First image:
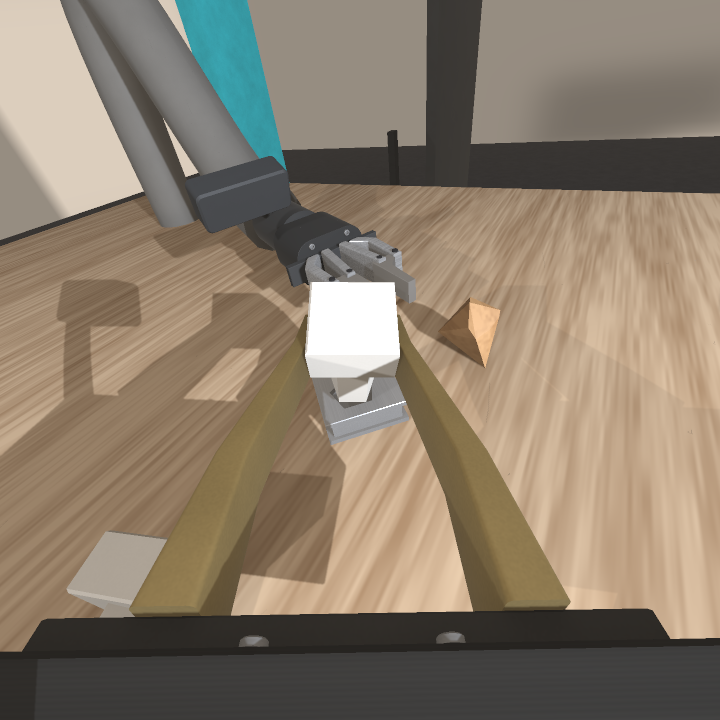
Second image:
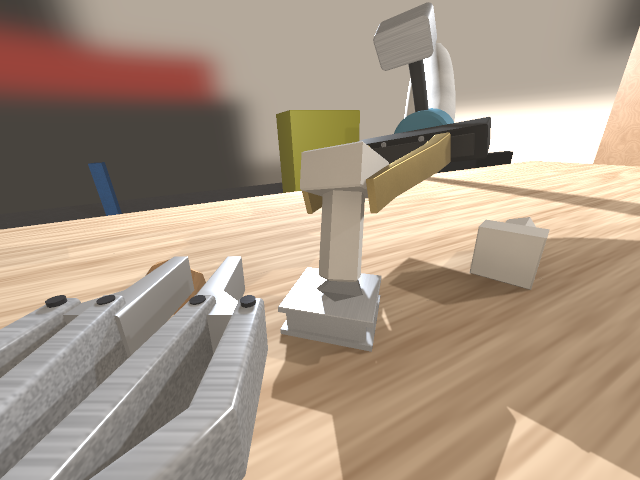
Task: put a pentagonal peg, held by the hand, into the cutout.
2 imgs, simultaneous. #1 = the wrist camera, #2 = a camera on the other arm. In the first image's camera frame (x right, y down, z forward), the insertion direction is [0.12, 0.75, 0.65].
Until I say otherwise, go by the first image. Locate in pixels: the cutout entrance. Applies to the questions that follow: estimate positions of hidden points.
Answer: (352, 391)

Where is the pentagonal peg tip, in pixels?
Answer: (352, 385)

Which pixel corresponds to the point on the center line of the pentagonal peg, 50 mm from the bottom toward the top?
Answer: (352, 342)

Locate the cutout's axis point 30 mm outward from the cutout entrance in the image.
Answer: (345, 354)

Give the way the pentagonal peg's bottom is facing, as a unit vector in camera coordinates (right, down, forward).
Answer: [-0.02, 0.48, 0.88]

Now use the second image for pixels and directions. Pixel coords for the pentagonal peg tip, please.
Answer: (340, 278)

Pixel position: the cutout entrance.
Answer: (340, 287)

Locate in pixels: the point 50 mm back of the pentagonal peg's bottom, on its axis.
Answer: (344, 194)

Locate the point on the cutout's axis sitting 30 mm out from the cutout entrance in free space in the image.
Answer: (340, 241)

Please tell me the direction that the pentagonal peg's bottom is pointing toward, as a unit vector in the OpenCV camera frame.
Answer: [-0.05, 1.00, 0.01]

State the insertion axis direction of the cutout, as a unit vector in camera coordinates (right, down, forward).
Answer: [0.04, 0.93, 0.37]

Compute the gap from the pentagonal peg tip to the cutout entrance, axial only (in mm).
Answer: 5 mm

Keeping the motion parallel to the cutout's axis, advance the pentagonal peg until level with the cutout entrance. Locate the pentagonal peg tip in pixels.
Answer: (340, 286)

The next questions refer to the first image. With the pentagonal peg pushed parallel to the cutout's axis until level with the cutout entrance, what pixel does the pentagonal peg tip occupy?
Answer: (353, 392)

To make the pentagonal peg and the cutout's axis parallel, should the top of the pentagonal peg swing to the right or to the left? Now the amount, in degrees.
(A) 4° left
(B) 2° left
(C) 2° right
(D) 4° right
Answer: A

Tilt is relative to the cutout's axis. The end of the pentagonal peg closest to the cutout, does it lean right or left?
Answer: It leans left.

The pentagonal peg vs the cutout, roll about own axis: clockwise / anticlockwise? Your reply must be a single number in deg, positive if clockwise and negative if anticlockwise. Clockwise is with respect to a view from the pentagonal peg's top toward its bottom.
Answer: 17

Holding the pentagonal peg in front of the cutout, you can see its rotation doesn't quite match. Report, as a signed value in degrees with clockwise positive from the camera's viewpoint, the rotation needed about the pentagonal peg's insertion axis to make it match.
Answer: -17 degrees

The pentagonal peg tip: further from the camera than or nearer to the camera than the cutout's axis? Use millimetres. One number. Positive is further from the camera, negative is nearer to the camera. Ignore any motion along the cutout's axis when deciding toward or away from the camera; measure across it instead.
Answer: -1

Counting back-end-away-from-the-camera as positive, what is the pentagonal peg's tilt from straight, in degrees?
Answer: -22 degrees

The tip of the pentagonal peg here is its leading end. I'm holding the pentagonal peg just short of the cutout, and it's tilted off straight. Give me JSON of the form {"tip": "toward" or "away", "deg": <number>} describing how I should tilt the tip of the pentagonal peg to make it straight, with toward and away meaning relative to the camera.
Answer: {"tip": "toward", "deg": 22}

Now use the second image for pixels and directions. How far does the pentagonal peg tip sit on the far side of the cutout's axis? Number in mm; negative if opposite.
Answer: 1
